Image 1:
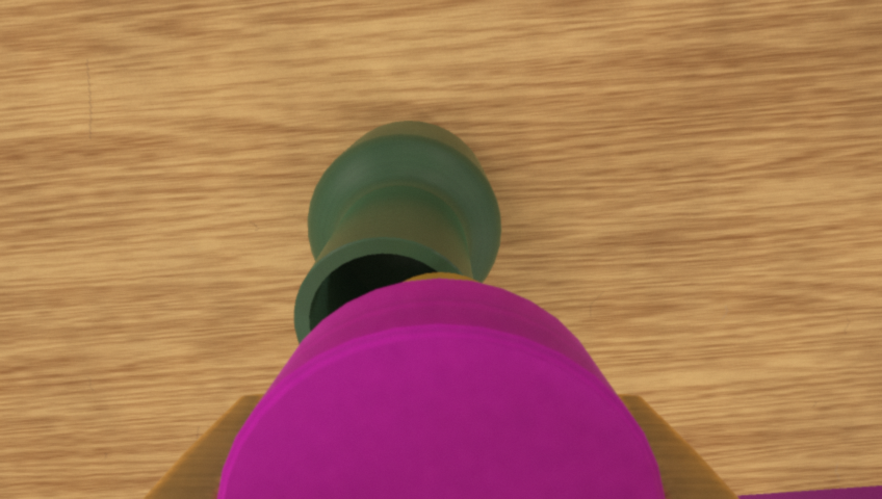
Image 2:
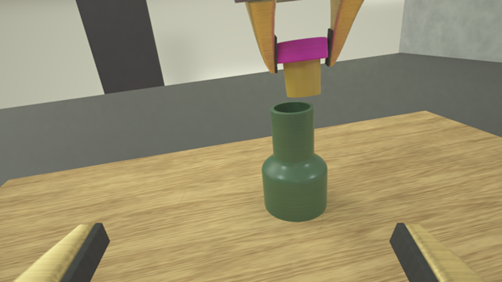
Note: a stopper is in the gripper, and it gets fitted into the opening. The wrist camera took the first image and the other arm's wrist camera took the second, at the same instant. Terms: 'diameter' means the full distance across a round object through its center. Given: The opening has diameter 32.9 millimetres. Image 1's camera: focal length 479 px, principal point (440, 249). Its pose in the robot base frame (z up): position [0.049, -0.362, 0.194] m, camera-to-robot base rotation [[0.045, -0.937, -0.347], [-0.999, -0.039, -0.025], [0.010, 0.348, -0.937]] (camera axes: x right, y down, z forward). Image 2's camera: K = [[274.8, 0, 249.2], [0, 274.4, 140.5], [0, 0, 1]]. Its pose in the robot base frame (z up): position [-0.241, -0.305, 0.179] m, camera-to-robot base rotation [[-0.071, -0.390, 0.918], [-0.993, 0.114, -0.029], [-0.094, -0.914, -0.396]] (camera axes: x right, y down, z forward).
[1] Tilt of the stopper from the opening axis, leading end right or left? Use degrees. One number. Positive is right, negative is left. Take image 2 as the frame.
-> 3
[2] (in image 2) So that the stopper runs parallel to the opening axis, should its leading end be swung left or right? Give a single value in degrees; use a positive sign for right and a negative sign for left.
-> -3
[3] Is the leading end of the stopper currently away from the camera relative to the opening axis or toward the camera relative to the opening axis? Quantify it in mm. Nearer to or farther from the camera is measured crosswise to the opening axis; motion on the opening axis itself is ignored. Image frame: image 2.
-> away, 3.9 mm
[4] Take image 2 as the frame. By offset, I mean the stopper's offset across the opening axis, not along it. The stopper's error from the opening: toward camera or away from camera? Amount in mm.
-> Away from camera, 3.9 mm.
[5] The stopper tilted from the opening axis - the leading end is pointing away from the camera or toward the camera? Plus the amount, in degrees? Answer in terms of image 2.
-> toward, 7 deg
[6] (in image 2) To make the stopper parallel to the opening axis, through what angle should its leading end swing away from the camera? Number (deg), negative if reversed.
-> 7
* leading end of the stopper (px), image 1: (441, 346)
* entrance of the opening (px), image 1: (386, 325)
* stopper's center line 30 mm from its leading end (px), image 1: (441, 441)
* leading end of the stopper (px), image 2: (303, 94)
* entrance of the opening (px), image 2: (291, 107)
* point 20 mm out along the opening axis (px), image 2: (291, 85)
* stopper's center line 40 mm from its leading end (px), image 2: (300, 48)
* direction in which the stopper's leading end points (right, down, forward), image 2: [0.12, 0.96, 0.27]
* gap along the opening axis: 9.9 mm
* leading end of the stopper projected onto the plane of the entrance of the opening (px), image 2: (303, 105)
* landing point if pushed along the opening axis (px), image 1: (440, 321)
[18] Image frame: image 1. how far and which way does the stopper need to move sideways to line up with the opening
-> 11.3 mm left
